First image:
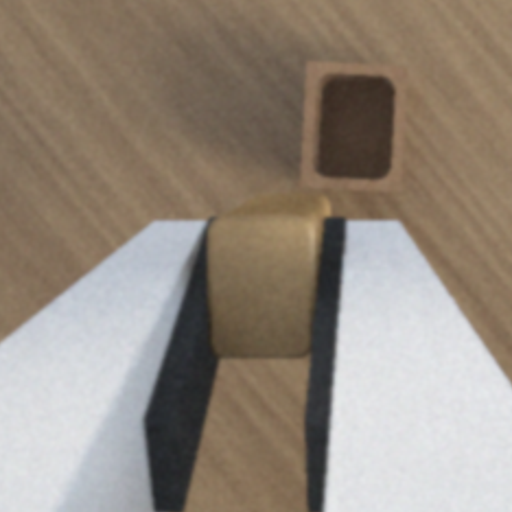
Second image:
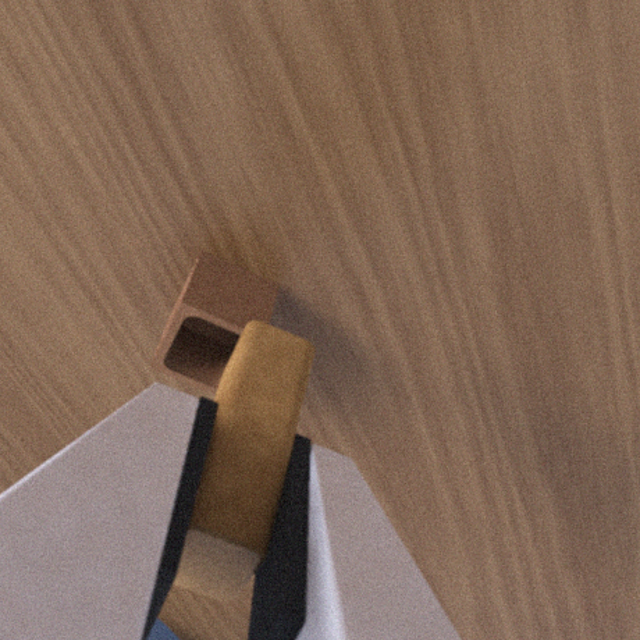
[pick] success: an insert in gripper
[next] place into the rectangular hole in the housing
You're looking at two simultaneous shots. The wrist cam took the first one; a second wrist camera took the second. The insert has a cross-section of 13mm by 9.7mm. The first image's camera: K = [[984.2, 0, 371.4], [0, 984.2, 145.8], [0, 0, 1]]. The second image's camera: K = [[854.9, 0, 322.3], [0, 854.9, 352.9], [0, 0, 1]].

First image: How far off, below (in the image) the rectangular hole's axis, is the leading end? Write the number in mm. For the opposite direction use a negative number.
14.9
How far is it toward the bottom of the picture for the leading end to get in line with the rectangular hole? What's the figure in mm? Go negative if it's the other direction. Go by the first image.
-14.9
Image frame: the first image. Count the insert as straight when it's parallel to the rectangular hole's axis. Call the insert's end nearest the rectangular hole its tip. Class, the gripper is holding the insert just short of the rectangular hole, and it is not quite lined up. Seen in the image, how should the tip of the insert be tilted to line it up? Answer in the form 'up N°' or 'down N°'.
down 2°
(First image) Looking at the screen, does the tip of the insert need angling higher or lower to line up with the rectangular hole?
Lower
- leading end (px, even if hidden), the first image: (290, 245)
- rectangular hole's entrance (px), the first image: (353, 126)
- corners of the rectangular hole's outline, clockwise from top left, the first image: (316, 72), (396, 76), (390, 181), (311, 176)
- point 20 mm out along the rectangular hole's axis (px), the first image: (346, 121)
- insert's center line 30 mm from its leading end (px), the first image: (264, 283)
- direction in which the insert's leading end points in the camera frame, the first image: [0.00, -0.02, 1.00]
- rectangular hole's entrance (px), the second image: (205, 353)
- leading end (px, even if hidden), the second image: (269, 359)
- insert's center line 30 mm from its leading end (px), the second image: (214, 547)
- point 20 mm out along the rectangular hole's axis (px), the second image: (170, 456)
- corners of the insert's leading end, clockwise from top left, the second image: (253, 318), (314, 343), (283, 397), (225, 374)
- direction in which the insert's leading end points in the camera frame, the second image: [0.16, -0.69, 0.71]
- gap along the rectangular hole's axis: 9.9 mm
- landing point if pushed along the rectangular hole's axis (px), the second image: (282, 309)
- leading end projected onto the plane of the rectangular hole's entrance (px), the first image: (298, 239)
